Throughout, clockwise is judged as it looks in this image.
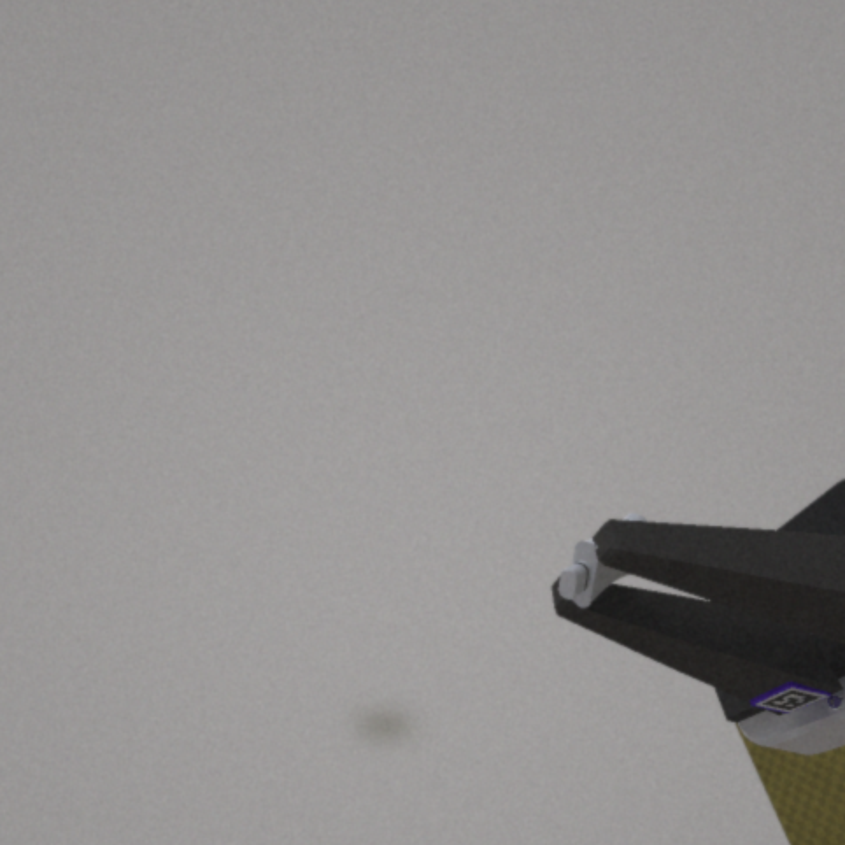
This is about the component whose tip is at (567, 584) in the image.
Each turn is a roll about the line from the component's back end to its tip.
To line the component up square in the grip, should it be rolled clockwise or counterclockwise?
Clockwise
